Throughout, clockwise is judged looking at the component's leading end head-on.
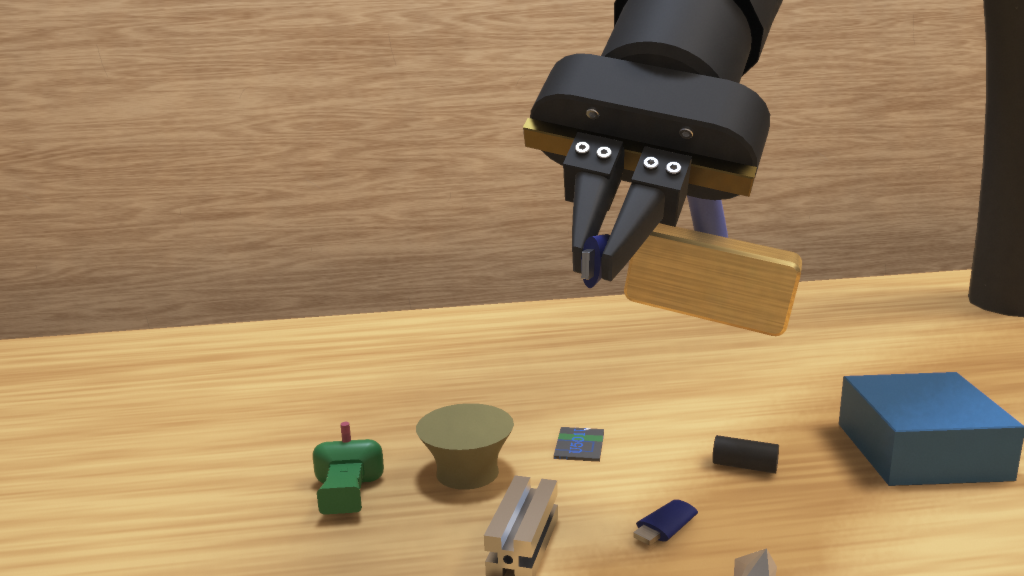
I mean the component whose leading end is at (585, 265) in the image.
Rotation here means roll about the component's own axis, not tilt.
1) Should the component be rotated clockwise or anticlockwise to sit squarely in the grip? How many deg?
11 degrees clockwise

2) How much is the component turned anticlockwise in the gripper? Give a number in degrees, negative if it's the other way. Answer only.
+11
